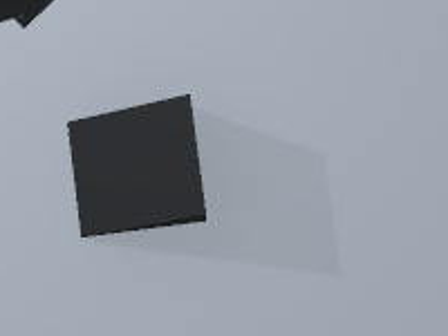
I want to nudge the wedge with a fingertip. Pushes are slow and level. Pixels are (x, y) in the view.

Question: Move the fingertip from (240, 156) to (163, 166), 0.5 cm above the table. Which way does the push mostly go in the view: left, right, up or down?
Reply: left

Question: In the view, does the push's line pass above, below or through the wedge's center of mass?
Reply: Through it

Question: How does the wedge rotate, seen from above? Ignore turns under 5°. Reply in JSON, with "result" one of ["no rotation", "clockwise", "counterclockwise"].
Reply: {"result": "no rotation"}
